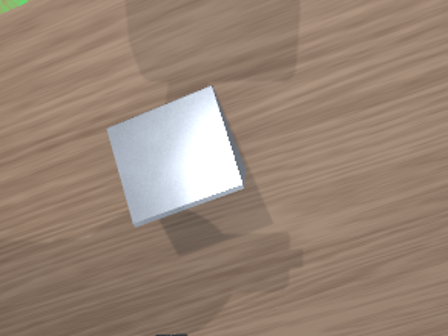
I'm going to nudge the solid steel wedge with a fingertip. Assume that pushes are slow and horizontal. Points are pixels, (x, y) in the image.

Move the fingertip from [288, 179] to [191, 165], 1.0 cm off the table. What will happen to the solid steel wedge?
It slides along with almost no turn.
